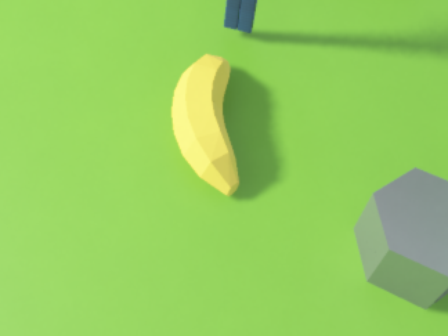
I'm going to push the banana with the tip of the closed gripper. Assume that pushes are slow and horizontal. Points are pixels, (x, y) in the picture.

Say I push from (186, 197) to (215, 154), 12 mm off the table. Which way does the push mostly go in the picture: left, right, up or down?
up

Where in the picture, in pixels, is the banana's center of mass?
(204, 112)

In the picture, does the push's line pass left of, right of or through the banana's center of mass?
Right of it

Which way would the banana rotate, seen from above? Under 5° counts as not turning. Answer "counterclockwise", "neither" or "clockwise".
counterclockwise
